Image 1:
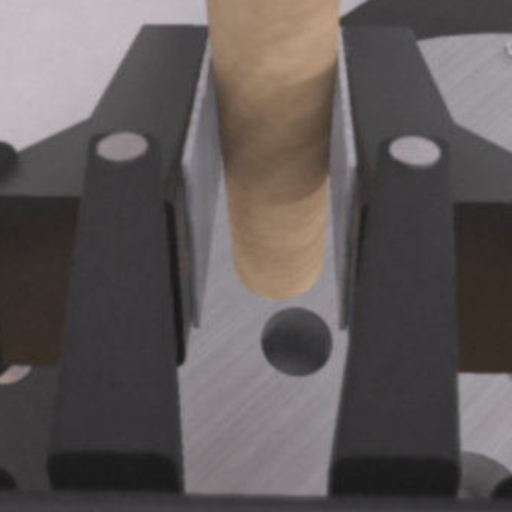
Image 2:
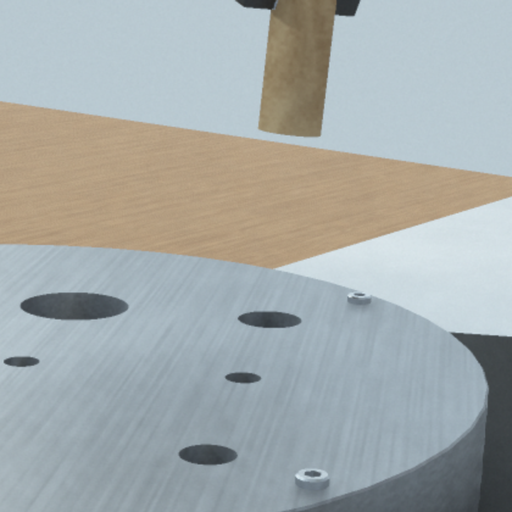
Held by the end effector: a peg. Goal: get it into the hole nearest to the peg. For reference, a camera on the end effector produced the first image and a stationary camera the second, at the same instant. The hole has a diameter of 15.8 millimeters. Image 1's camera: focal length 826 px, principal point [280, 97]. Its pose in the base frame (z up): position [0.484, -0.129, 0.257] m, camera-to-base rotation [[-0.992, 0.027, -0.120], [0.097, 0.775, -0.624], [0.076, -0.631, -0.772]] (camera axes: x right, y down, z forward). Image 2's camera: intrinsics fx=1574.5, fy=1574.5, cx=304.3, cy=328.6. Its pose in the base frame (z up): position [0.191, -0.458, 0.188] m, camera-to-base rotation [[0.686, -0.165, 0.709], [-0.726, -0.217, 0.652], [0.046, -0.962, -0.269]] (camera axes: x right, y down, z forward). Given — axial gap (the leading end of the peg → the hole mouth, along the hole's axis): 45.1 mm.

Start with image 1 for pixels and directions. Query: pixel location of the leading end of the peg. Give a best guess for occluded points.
[277, 257]
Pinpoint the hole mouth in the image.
[296, 341]
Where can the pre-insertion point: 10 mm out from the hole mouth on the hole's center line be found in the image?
[301, 321]
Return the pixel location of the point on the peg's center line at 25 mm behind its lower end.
[276, 174]
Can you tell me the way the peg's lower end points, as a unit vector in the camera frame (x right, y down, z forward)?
[0.01, 0.64, 0.77]
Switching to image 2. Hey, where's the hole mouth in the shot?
[269, 319]
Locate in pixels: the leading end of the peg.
[289, 132]
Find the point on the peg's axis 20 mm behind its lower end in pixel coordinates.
[298, 49]
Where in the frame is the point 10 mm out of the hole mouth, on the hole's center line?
[271, 280]
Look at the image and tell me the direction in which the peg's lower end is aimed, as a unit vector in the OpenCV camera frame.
[-0.11, 0.97, 0.22]
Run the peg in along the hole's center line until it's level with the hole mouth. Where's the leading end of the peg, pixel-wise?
[281, 311]
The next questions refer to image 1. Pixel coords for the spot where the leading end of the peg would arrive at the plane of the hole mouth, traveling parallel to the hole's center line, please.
[262, 359]
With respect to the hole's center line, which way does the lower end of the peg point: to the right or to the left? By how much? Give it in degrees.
5° right
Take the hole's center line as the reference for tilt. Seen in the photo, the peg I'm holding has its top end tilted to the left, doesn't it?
Yes
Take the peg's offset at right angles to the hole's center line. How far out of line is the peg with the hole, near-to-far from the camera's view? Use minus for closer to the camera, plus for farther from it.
-6 mm
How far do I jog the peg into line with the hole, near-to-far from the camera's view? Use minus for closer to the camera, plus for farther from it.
+6 mm
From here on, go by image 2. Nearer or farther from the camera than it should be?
farther
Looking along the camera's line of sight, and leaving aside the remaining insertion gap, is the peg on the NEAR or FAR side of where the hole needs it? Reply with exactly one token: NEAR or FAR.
FAR
